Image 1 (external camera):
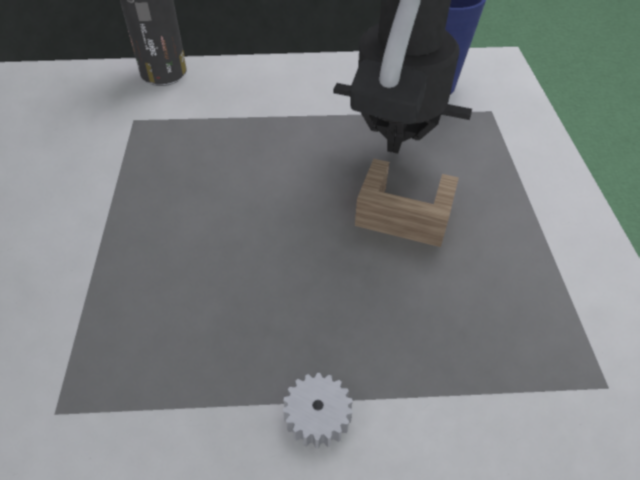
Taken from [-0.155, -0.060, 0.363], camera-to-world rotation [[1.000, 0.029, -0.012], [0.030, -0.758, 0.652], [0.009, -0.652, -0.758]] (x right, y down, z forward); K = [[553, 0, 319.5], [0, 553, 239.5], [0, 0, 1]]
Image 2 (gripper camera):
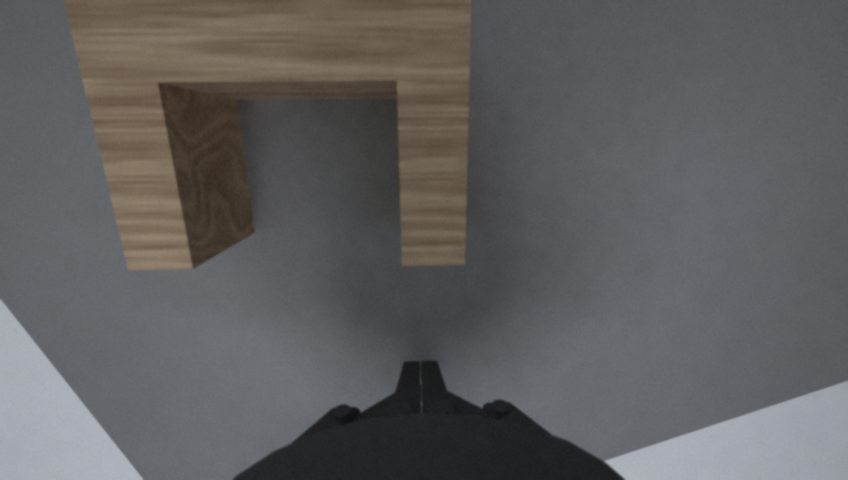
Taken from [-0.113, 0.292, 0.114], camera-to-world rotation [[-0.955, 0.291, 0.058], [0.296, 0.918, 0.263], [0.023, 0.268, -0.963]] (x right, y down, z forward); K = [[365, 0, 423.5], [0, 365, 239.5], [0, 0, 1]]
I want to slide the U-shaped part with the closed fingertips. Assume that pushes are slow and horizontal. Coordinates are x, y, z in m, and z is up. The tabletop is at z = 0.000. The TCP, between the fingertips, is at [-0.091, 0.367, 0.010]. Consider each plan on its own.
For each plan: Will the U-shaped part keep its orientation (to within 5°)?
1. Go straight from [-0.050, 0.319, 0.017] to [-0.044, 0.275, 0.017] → No
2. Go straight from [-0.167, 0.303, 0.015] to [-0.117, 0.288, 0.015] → Yes
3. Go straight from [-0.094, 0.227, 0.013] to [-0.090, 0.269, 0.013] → Yes
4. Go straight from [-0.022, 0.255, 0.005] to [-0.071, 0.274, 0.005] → Yes
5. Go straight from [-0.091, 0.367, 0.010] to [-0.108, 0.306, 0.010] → No
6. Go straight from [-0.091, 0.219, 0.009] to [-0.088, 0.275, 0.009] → Yes
